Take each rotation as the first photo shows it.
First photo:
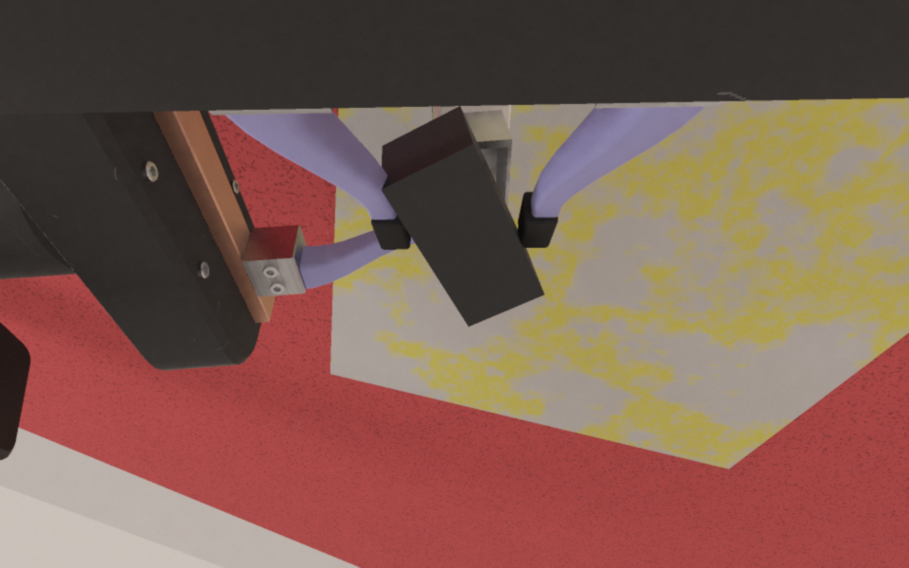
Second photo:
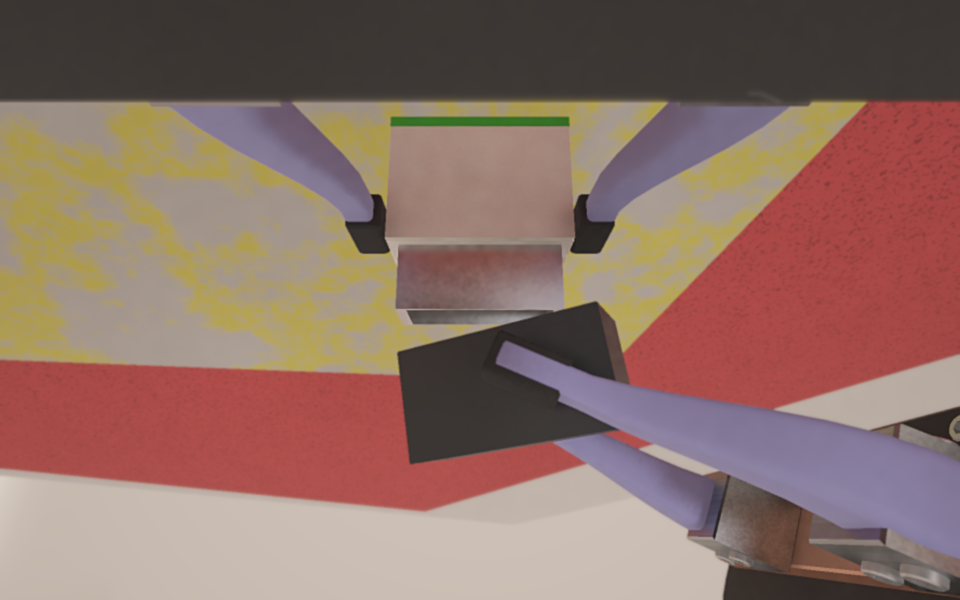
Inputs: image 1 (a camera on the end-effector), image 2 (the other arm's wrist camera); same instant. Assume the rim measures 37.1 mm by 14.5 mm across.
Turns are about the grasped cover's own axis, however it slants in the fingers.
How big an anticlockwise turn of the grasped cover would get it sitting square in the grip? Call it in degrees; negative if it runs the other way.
-24.1
